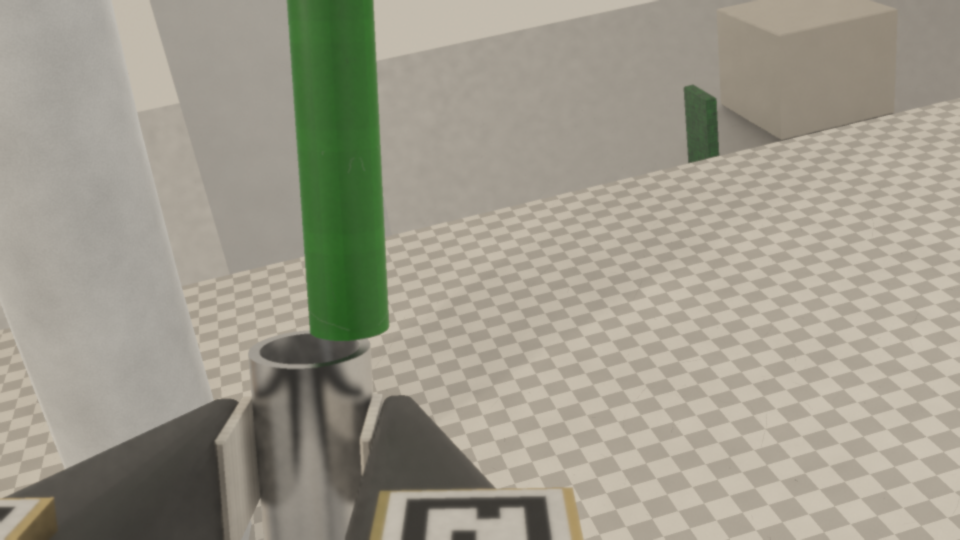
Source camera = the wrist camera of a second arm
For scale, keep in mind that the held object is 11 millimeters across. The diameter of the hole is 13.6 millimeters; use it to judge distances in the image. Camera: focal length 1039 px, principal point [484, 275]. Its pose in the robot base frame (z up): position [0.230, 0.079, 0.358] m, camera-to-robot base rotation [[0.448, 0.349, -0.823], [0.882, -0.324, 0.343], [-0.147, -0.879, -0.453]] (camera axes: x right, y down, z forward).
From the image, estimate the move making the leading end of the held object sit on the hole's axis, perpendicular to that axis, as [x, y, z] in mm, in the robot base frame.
[-1.2, -5.4, 1.0]

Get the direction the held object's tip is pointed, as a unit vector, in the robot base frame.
[0.13, -0.20, -0.97]

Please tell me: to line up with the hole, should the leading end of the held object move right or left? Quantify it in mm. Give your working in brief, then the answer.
Tip at [349, 328], hole at [309, 348]
Gap along the axis ≈ 2.3 mm
Pushed straight in, it lands at [350, 343]
Its miss has a component of 41.0 px right
Scale that way ≈ 7.34 px/mm
Offset = 41.0 / 7.34 = 5.6 mm
Final answer: Left, 5.6 mm

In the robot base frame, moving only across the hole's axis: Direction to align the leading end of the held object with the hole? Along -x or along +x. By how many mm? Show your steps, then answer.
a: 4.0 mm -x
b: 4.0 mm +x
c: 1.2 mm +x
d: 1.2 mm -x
Move right ≈ -5.6 mm, along [0.30, 0.94, -0.16]
Move farther from the camera ≈ -0.5 mm, along [-0.94, 0.26, -0.19]
x: -5.6 × 0.3 + -0.5 × -0.94 = -1.2 mm
Final answer: d
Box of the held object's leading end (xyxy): [309, 316, 389, 340]
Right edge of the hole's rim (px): [359, 344]
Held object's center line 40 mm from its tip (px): [332, 30]
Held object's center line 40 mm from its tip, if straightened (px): [332, 30]
